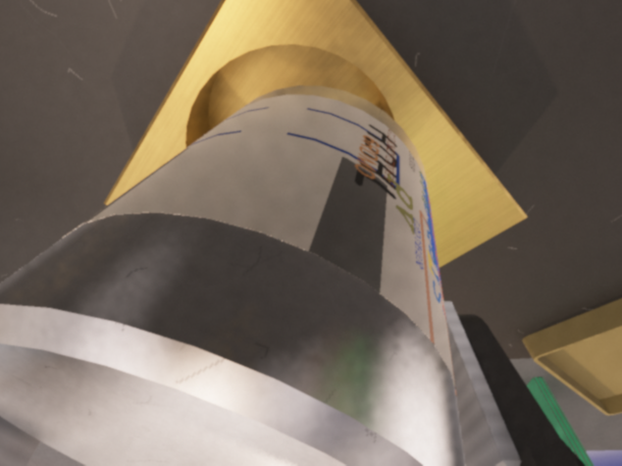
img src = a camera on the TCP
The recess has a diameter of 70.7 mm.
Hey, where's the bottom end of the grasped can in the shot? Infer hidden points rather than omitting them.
(314, 197)
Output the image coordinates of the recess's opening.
(292, 164)
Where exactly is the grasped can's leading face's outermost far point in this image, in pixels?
(309, 266)
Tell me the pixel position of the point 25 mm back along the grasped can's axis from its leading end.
(292, 250)
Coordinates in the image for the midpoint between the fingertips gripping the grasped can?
(256, 320)
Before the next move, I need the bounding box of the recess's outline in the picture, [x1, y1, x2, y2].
[186, 44, 398, 241]
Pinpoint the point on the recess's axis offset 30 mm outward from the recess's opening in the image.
(287, 218)
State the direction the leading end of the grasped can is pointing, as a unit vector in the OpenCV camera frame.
[0.24, -0.60, 0.76]
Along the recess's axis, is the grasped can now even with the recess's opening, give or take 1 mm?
No
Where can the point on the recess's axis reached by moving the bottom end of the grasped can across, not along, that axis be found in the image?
(290, 188)
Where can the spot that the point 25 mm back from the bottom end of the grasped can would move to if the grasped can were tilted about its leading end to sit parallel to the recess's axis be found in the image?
(315, 254)
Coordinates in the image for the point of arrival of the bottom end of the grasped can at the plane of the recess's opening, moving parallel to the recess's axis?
(313, 172)
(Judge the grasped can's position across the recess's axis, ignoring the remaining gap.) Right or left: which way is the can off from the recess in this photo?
It's off to the right.
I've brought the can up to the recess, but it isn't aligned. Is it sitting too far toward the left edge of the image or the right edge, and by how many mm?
The right edge, 7 mm
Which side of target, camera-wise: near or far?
Far.
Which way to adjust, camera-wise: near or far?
Near.
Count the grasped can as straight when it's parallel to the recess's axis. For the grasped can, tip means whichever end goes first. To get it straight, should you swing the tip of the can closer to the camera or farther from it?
closer
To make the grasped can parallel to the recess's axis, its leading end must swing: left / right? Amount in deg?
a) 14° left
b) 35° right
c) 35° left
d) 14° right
a
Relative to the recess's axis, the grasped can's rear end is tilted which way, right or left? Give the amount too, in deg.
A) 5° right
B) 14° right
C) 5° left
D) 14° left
D
